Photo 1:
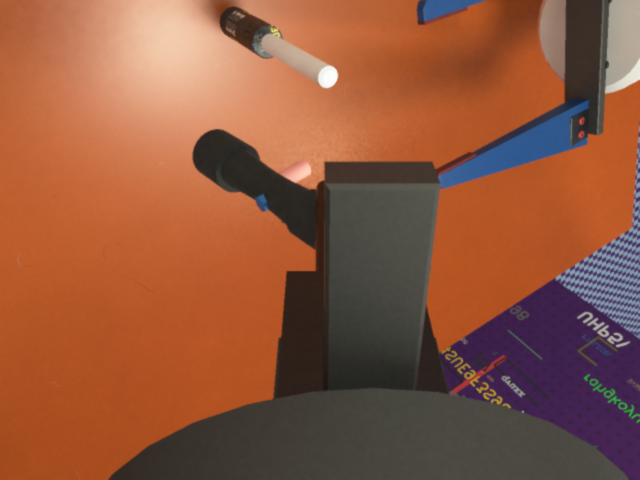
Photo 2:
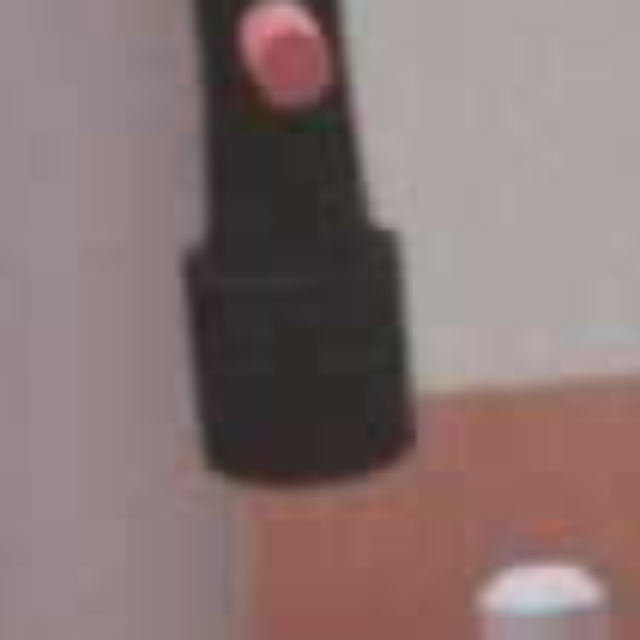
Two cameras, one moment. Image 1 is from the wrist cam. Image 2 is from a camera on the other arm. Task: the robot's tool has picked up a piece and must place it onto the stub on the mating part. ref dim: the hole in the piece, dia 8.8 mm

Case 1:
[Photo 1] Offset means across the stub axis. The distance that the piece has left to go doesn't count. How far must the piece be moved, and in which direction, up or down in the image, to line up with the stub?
20.3 mm up
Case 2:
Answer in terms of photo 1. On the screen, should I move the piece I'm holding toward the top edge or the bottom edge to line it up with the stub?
top
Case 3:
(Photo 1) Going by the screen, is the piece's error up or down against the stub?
The error is down on the screen.
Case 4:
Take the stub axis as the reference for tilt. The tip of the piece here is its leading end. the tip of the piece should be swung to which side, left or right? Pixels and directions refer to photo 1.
right
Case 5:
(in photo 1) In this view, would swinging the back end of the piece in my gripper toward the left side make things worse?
No
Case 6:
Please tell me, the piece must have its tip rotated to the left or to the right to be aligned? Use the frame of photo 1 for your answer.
To the right.
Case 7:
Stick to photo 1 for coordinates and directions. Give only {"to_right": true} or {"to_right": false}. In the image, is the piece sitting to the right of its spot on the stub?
{"to_right": false}
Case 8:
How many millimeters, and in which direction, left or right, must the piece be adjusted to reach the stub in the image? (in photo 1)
48.5 mm, right
